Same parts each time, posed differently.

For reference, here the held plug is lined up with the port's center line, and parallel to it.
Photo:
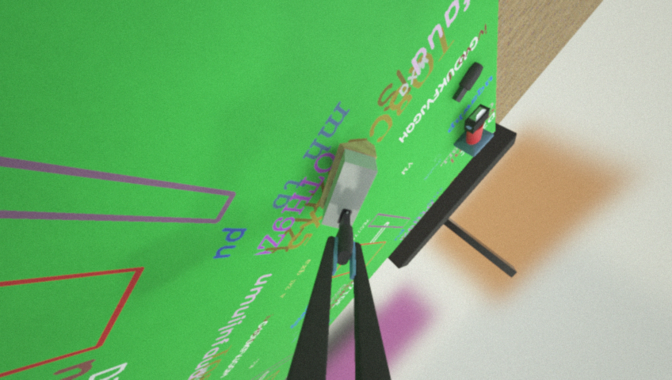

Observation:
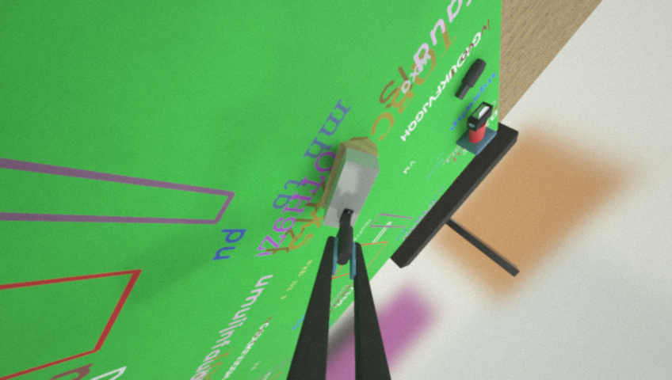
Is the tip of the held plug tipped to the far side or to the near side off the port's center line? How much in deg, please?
Near side, 2°
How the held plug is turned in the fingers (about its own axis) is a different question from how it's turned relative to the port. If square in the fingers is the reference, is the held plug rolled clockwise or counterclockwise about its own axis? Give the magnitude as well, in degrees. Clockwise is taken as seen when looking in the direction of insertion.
0°
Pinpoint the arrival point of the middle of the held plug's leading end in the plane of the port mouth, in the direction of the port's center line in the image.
(345, 218)
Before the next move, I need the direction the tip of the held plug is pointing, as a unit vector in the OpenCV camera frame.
[0.06, -0.60, 0.80]

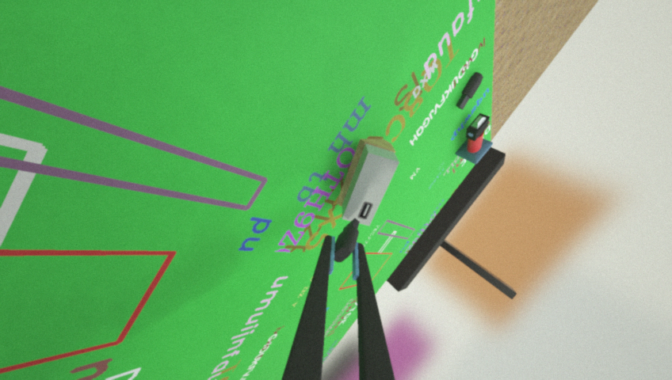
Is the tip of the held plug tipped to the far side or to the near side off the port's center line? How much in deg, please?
Far side, 6°
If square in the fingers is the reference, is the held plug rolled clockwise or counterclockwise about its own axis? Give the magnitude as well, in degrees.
Clockwise, 22°
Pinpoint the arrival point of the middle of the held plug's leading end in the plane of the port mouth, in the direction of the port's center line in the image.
(351, 217)
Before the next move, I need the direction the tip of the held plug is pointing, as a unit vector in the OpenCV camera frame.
[0.23, -0.41, 0.88]

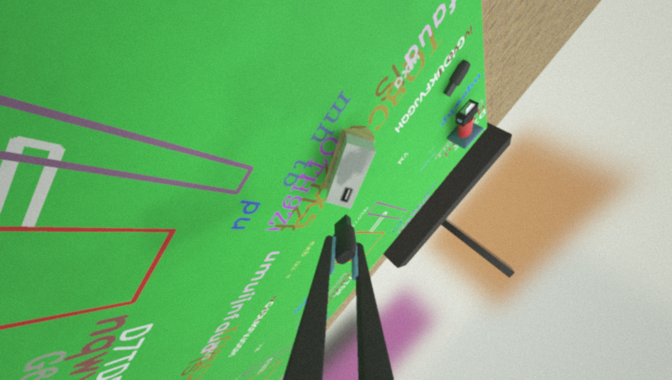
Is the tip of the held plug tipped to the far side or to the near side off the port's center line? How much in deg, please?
Far side, 1°
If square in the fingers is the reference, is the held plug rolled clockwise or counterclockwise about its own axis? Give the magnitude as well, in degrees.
Clockwise, 25°
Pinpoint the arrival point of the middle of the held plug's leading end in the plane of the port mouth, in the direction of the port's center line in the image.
(342, 195)
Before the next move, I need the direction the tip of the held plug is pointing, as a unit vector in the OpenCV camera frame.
[-0.04, -0.54, 0.84]

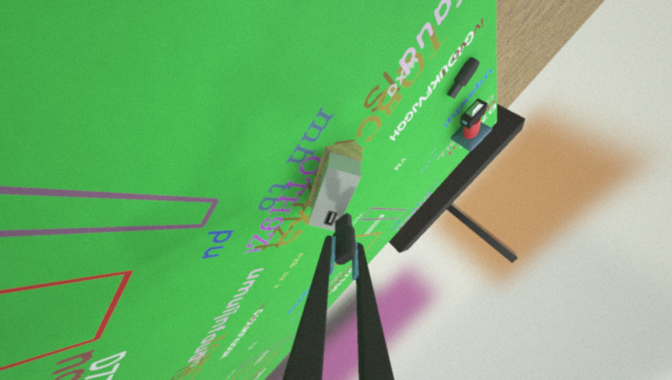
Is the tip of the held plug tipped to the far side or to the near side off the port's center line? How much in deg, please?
0°
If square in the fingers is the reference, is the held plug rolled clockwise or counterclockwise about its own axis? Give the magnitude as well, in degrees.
Clockwise, 26°
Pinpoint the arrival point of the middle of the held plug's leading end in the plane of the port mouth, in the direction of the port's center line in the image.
(343, 214)
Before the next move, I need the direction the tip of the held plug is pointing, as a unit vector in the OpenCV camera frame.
[0.00, -0.64, 0.77]

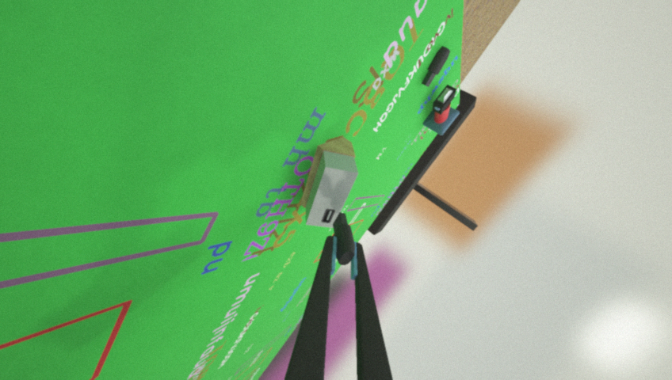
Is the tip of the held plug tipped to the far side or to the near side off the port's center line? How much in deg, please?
Far side, 4°
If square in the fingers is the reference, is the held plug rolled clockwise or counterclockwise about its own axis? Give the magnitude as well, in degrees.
Clockwise, 6°
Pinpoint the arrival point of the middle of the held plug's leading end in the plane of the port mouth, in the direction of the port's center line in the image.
(337, 211)
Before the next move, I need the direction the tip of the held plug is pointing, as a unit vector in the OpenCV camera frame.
[-0.12, -0.61, 0.78]

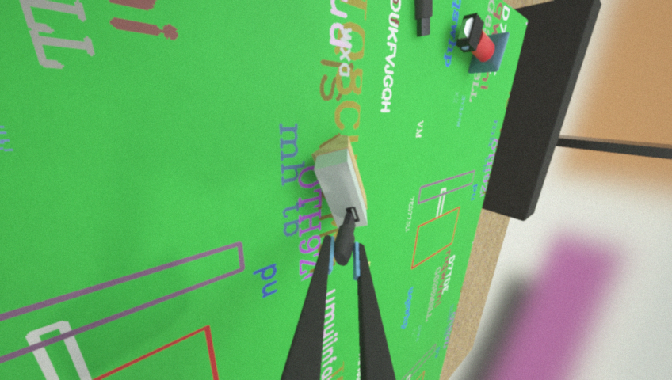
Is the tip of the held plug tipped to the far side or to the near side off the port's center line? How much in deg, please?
Near side, 3°
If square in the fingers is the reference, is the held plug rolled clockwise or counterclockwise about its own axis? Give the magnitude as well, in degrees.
Counterclockwise, 32°
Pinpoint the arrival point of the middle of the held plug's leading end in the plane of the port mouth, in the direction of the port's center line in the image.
(350, 215)
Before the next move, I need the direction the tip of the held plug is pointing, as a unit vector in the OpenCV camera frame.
[0.23, -0.62, 0.75]

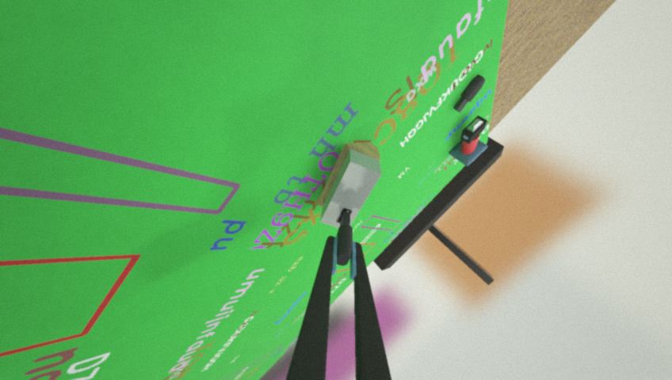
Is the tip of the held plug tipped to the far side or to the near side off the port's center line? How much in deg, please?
Near side, 7°
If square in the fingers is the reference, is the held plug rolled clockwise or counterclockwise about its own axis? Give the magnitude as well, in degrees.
Counterclockwise, 6°
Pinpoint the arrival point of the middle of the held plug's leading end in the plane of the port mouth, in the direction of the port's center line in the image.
(345, 213)
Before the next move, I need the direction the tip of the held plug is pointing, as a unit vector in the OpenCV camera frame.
[0.07, -0.67, 0.74]
